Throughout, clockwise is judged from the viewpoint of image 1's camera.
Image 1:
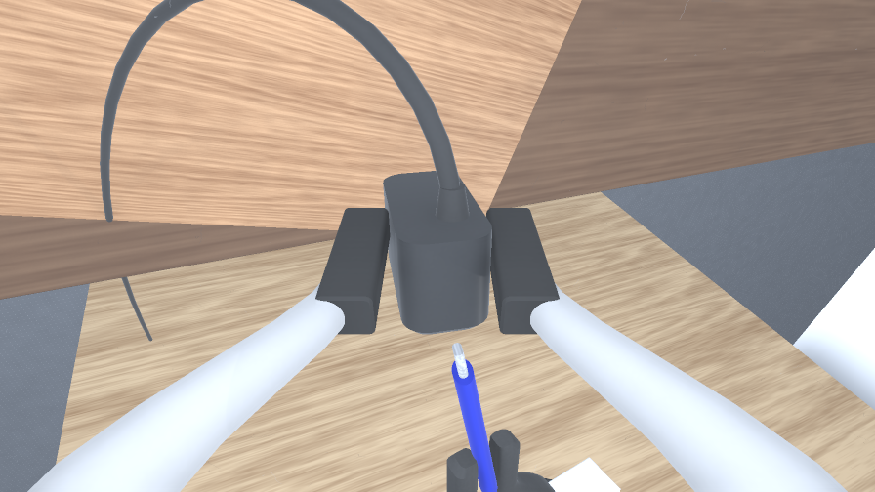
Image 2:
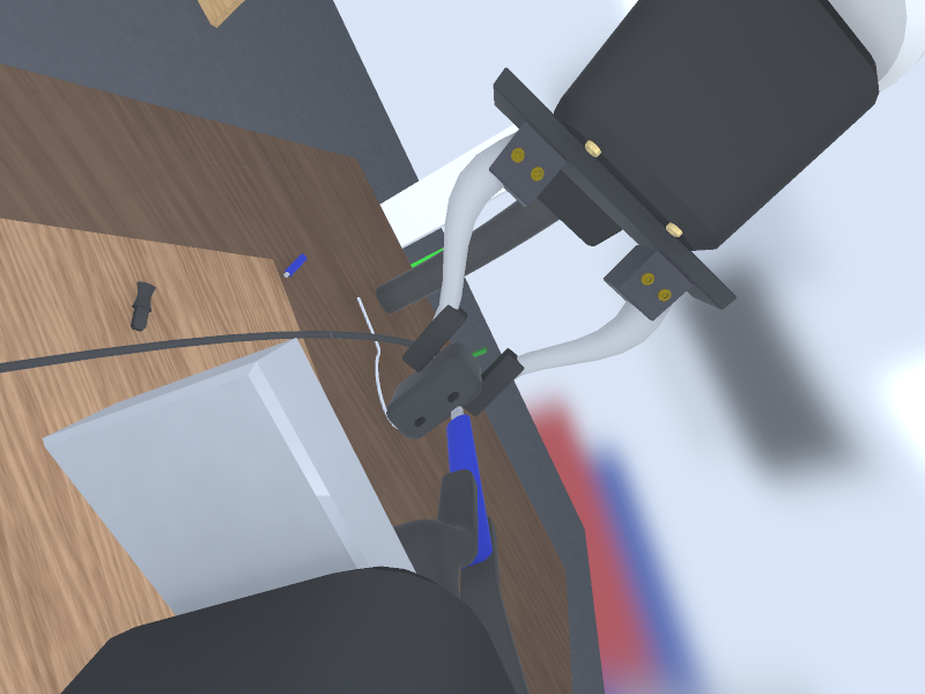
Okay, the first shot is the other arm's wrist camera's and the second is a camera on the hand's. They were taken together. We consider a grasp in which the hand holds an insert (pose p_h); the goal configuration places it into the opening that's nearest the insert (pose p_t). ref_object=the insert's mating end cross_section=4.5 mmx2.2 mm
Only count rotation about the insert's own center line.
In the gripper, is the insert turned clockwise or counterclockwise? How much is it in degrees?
clockwise, 21°
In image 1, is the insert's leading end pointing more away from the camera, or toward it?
toward
